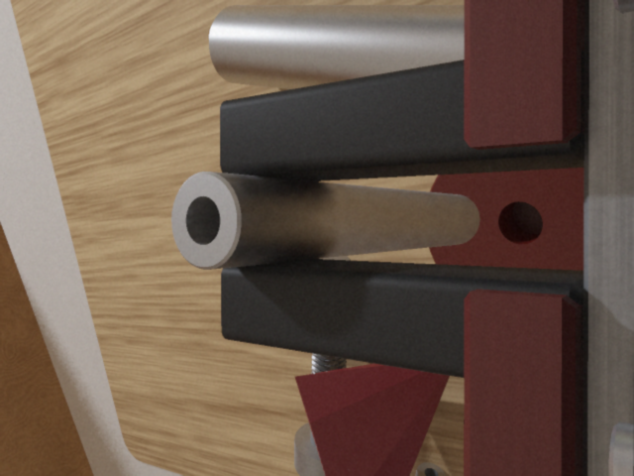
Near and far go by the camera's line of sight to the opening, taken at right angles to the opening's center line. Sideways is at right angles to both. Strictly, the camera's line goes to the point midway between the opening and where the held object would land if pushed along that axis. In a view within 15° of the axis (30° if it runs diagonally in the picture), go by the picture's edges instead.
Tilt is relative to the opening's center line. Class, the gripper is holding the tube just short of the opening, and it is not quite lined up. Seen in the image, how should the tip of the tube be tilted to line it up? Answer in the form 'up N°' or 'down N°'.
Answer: up 9°

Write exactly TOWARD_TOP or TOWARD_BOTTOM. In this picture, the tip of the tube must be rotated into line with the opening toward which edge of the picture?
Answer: TOWARD_TOP

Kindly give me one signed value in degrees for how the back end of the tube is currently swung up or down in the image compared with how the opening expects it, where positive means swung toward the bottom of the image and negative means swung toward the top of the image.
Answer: -9°

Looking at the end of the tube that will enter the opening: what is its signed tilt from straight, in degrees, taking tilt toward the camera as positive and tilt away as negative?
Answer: -9°

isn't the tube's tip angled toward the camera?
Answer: no

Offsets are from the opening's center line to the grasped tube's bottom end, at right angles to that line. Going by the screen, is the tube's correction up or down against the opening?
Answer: The correction is down on the screen.

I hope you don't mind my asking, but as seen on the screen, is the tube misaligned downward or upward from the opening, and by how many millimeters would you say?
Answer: Upward, 10 mm

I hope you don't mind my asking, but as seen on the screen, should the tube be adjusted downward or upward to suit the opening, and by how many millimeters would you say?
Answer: Downward, 10 mm
